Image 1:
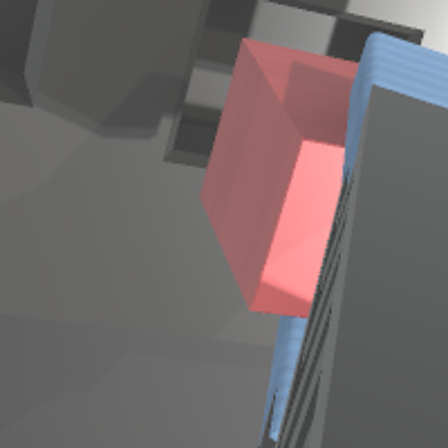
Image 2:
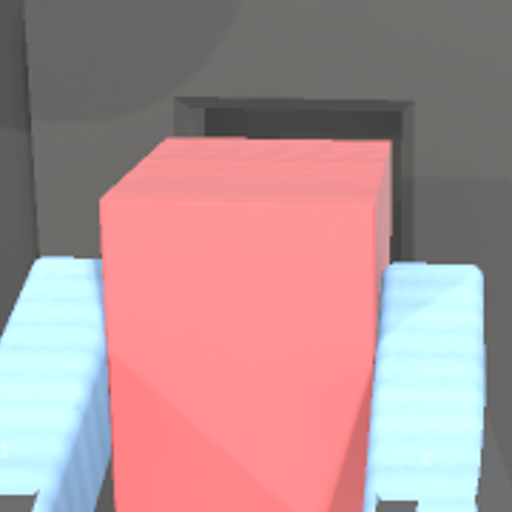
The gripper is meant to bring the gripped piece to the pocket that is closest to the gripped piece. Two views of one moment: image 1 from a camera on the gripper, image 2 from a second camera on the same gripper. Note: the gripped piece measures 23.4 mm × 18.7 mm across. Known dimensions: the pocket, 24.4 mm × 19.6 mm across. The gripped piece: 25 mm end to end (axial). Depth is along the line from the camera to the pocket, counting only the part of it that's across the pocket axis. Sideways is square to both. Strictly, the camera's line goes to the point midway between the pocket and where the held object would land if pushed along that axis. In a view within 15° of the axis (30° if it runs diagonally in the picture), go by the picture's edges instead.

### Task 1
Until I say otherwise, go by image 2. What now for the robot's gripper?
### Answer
It's lined up and straight, so guide it straight in.
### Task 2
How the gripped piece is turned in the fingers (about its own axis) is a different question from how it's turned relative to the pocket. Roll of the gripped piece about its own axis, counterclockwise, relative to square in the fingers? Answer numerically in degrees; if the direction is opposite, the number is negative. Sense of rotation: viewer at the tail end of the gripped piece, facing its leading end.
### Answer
0
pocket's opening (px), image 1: x=294, y=95
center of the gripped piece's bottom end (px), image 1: x=320, y=138
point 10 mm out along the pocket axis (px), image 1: x=316, y=131
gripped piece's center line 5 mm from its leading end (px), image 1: x=332, y=157
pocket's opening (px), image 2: x=295, y=241
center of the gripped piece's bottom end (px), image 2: x=281, y=273
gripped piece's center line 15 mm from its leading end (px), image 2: x=259, y=324
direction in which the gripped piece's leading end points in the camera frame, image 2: [0.00, -0.27, 0.96]
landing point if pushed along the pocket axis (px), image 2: x=295, y=241
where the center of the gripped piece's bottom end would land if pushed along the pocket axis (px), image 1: x=294, y=95
